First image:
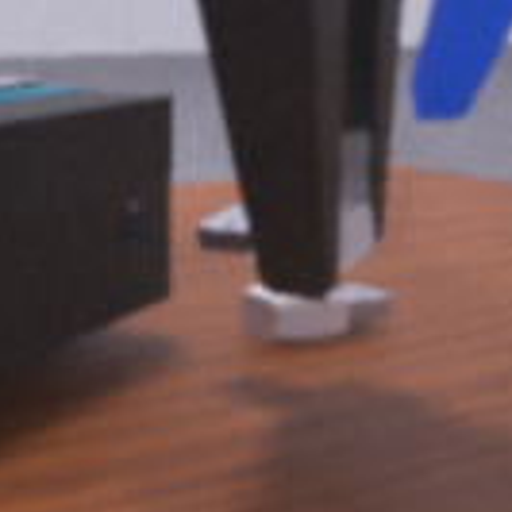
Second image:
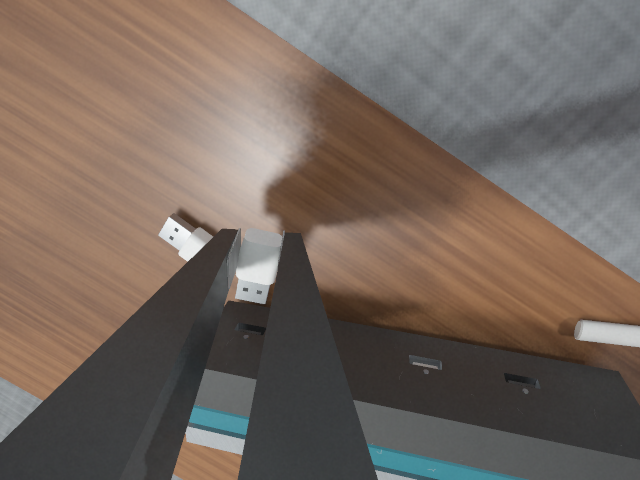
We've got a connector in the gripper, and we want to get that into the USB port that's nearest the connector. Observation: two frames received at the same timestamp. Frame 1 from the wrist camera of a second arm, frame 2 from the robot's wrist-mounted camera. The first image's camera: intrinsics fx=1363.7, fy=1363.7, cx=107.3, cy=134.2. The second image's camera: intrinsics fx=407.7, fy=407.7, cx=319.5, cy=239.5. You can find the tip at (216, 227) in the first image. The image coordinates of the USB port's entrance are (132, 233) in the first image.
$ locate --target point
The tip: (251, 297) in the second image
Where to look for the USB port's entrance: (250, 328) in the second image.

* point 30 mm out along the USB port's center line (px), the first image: (276, 249)
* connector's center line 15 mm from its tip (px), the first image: (283, 232)
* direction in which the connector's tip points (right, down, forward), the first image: [-0.75, -0.01, 0.66]
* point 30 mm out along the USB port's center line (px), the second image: (249, 268)
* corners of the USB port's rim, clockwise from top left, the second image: (238, 322), (266, 327), (262, 335), (234, 329)
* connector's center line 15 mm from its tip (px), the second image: (257, 268)
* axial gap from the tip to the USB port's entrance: 18 mm
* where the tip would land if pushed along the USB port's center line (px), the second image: (251, 334)
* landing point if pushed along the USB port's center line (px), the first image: (128, 218)
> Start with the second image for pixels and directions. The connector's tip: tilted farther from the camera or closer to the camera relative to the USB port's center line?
farther
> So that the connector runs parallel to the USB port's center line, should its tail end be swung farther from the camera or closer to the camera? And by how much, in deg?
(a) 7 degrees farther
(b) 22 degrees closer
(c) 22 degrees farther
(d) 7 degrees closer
a
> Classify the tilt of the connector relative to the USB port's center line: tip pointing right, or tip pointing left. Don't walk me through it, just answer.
left
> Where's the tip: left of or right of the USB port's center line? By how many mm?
0 mm
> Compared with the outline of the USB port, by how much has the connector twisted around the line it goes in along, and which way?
Anticlockwise, 11°.
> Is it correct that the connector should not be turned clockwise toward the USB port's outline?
No
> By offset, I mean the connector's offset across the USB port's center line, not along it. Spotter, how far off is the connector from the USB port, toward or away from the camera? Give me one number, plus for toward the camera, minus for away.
+4 mm
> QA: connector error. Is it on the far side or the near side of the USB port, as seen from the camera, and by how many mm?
Near side, 4 mm
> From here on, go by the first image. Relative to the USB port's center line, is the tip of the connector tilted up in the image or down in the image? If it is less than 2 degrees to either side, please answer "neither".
neither
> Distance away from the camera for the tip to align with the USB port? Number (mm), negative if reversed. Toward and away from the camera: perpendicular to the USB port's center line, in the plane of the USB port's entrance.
2
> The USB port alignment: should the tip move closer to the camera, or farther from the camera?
farther
